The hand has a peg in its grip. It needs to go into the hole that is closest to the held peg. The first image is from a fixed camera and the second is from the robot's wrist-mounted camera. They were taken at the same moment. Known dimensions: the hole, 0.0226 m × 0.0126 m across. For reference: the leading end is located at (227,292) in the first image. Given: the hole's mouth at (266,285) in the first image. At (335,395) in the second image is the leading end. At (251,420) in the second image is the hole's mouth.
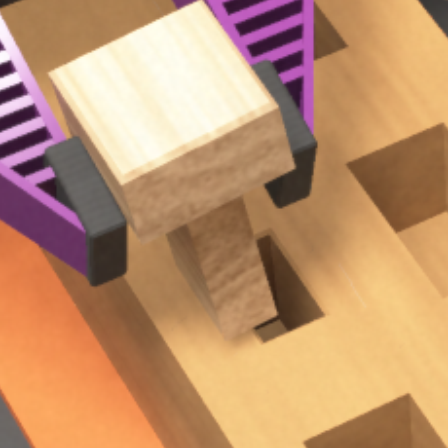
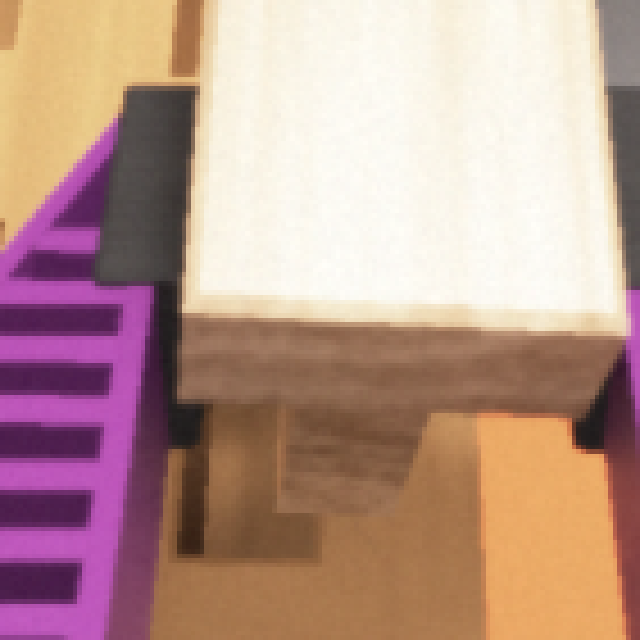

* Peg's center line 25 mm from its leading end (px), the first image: (200,208)
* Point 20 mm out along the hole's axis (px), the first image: (257,214)
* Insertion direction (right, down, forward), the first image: [-0.03, 0.62, 0.78]
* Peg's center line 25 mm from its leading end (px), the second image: (360,291)
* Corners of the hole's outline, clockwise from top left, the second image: (193,298), (319,299), (314,555), (175,554)
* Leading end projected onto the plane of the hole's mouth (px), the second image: (336,410)
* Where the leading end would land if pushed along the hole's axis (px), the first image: (229,306)
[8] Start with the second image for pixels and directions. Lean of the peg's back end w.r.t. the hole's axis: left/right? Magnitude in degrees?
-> Right, 6°
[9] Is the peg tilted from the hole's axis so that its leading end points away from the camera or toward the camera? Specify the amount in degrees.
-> Away, 1°
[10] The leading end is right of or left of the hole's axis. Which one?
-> Right
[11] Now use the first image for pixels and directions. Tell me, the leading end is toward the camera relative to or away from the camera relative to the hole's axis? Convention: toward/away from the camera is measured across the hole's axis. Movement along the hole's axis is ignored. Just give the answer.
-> Toward
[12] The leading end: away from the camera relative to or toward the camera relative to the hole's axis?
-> Toward
